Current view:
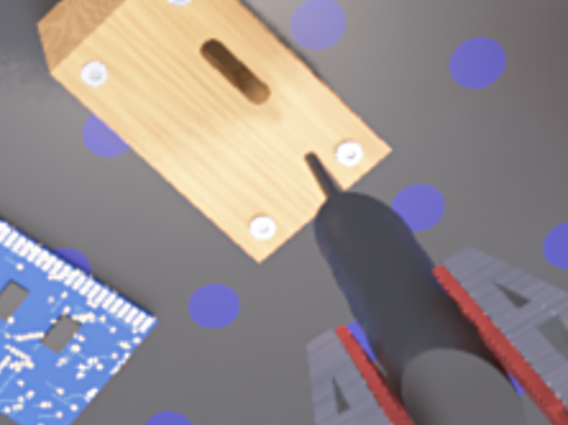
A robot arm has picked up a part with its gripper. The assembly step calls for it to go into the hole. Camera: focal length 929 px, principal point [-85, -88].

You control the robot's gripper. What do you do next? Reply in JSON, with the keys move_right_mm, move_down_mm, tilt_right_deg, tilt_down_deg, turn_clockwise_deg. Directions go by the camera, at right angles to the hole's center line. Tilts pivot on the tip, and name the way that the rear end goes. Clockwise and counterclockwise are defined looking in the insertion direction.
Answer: {"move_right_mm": -9.4, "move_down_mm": -9.6, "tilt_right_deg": 3, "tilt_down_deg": -4, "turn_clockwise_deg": -8}

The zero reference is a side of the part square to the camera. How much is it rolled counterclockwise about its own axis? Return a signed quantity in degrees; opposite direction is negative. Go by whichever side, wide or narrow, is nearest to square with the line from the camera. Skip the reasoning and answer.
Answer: 7

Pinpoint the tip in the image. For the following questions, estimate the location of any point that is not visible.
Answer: [331, 183]

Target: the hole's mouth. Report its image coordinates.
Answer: [235, 72]

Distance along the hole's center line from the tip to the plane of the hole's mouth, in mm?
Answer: 21 mm

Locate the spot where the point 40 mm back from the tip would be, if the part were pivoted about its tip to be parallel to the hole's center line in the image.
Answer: [469, 359]

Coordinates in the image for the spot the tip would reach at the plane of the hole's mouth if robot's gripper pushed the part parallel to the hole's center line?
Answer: [284, 122]
